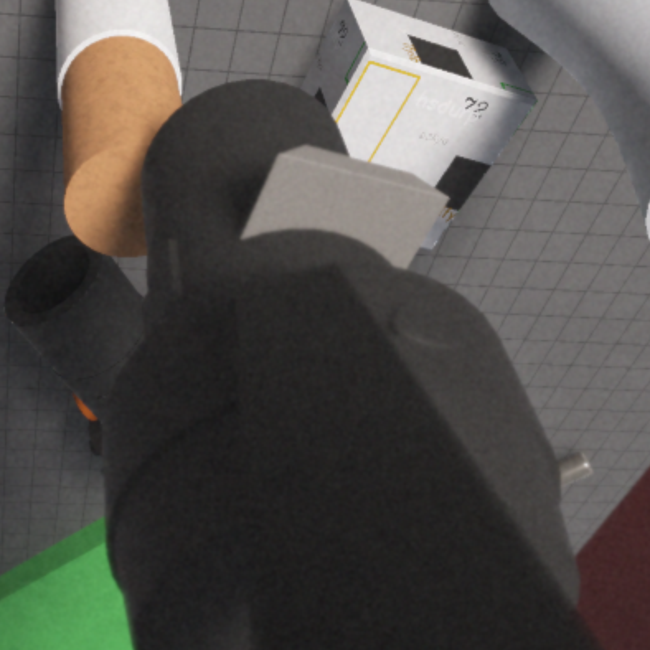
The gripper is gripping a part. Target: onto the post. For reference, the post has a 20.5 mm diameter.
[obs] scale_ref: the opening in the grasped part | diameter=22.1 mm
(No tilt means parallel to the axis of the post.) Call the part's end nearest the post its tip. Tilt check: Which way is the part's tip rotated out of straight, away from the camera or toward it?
The tip is rotated 4° away from the camera.
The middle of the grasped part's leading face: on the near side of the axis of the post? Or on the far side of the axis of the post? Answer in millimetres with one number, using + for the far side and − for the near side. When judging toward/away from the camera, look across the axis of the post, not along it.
-3.1
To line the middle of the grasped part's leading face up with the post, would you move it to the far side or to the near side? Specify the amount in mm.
3.1 mm to the far side
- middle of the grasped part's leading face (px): x=242, y=178
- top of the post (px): x=130, y=204
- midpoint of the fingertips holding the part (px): x=315, y=476
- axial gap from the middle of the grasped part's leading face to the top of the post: 3.5 mm
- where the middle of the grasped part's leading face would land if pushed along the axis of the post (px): x=239, y=164
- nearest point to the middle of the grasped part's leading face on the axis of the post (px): x=132, y=217
